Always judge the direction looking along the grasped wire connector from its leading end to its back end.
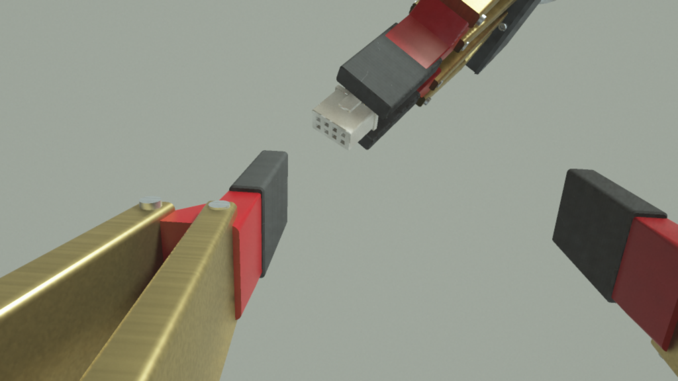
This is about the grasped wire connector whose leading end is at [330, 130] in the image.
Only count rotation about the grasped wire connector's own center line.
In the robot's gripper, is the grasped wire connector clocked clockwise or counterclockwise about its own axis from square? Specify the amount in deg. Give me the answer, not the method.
Counterclockwise, 14 degrees
